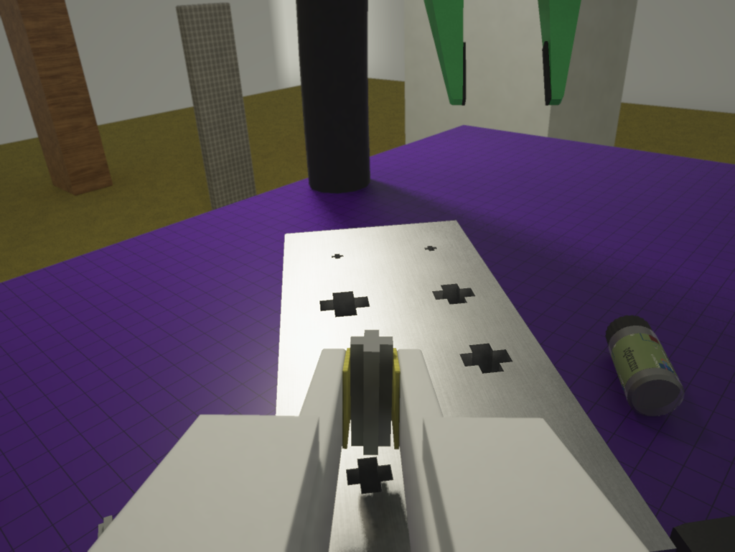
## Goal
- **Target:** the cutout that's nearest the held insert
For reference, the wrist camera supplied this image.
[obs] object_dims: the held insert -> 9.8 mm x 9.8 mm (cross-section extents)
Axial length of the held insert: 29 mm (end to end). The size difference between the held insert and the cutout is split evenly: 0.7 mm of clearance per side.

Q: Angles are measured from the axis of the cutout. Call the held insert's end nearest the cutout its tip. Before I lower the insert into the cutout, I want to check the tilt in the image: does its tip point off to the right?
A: No

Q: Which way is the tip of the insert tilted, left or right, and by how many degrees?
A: Left, 3 degrees

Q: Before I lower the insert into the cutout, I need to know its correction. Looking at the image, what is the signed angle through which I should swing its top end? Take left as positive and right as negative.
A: 3°

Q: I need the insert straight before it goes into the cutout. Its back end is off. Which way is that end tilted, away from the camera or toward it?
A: Away from the camera.

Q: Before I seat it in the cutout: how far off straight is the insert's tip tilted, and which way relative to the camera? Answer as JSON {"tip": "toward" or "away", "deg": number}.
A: {"tip": "toward", "deg": 3}

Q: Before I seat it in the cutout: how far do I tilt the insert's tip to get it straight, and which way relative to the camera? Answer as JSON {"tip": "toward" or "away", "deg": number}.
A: {"tip": "away", "deg": 3}

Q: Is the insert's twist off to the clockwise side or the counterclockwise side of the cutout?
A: clockwise

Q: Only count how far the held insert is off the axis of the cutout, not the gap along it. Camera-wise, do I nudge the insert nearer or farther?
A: nearer

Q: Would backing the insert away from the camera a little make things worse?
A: Yes

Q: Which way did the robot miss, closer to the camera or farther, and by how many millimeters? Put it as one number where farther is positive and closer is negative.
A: +3.6 mm

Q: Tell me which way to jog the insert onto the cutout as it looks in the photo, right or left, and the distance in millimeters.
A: Left, 0.8 millimeters
